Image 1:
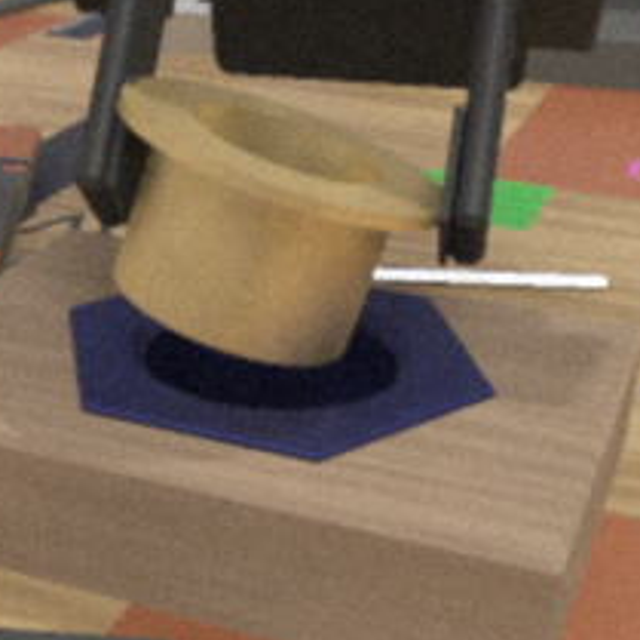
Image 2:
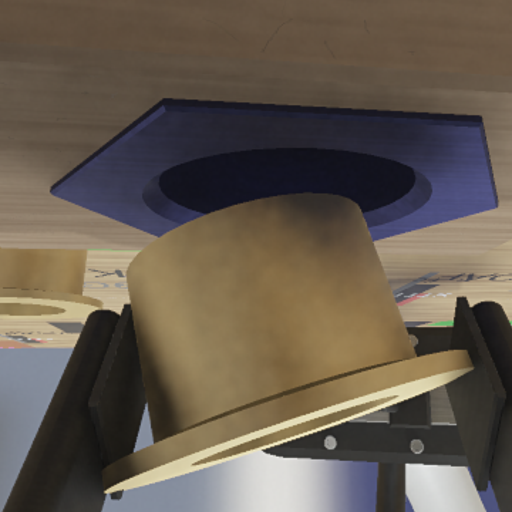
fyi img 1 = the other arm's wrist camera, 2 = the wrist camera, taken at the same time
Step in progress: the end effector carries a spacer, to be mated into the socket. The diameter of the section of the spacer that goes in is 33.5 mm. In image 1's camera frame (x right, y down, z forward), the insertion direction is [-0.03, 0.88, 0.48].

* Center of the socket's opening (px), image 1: (271,345)
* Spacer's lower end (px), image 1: (230,306)
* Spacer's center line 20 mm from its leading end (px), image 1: (278,169)
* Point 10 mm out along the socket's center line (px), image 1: (275,278)
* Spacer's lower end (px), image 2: (248,251)
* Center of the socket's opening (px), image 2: (288,202)
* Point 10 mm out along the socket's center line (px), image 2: (289,273)
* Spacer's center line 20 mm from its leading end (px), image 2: (289,398)
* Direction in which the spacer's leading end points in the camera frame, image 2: [-0.29, -0.84, 0.46]
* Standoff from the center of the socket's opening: 6.3 mm
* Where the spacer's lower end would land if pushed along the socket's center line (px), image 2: (249,208)
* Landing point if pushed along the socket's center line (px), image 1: (228,347)

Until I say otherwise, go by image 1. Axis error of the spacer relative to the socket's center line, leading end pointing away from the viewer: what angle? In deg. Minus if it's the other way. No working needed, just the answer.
-3

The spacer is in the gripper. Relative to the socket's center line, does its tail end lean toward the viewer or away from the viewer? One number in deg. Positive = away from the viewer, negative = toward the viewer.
3

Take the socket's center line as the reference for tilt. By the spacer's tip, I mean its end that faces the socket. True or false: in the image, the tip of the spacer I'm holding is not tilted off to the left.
False

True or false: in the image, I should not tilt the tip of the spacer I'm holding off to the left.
True

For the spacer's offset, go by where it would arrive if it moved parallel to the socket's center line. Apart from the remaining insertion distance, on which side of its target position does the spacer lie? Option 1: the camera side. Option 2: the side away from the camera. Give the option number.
1

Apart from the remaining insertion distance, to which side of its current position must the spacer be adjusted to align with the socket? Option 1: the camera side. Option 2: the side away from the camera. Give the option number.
2

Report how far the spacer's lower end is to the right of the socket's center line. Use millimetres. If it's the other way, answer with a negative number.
-6.0

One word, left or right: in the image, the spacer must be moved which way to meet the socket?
right
